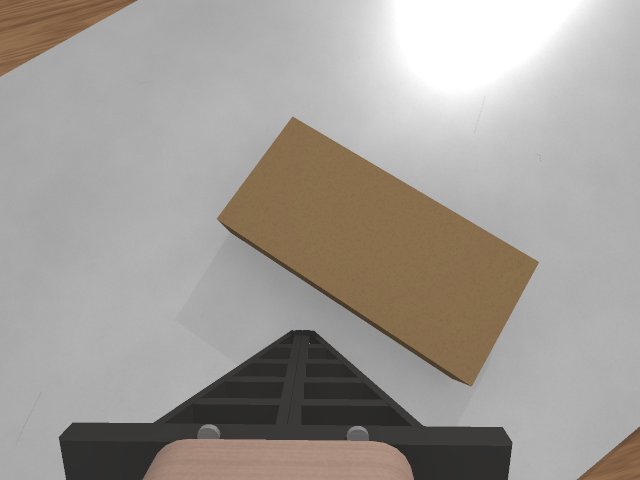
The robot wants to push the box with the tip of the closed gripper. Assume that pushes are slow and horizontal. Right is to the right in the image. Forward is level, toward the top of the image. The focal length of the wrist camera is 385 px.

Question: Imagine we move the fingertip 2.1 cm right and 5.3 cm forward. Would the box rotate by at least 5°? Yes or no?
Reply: Yes

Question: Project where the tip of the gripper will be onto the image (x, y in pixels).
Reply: [352, 210]

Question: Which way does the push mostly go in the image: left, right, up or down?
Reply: up

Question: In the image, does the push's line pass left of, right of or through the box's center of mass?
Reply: Left of it

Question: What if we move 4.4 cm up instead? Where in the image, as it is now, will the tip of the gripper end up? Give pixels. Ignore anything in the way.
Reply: [292, 337]
